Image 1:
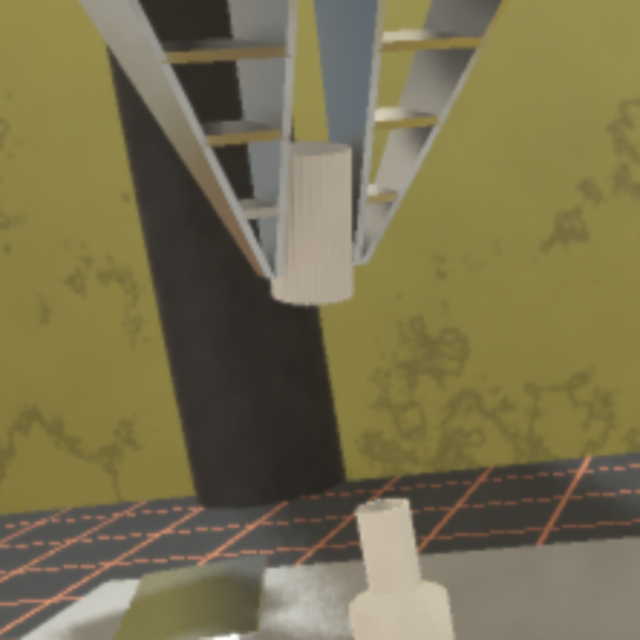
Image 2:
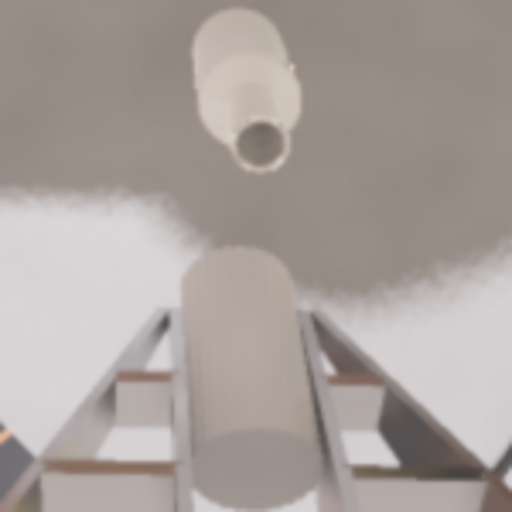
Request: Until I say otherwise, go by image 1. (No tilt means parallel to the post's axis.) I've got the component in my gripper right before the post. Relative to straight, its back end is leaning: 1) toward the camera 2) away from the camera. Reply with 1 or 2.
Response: 1

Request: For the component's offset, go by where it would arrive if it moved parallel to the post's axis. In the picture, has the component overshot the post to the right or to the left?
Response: It has overshot to the left.

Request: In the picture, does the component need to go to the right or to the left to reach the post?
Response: It needs to go to the right.

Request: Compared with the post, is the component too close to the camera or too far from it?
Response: Too close

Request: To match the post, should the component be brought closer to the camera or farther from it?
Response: Farther

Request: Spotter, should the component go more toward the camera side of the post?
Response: No

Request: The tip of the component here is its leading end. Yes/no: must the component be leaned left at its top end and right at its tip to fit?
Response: yes
